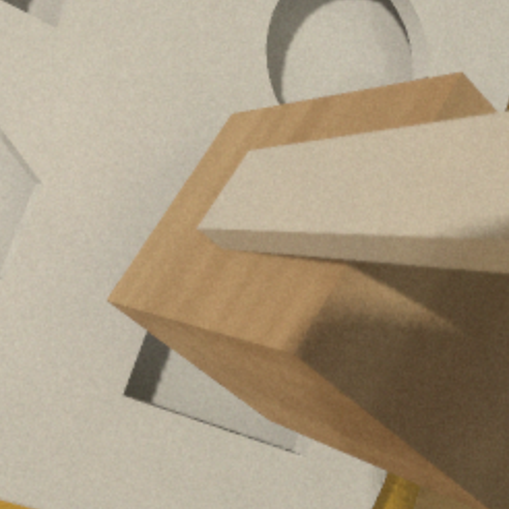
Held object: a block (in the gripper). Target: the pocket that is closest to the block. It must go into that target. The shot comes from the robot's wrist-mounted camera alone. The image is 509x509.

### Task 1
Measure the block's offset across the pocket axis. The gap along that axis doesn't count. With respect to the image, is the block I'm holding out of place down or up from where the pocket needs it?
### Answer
up

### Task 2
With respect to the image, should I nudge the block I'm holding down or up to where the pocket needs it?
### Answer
down

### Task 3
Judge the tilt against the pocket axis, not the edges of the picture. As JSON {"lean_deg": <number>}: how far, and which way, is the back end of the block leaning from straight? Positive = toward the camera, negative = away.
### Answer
{"lean_deg": -3}

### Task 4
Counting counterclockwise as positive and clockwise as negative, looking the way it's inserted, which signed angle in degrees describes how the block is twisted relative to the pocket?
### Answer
-14°

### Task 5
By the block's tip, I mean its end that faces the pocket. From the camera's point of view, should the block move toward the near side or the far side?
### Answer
Toward the far side.
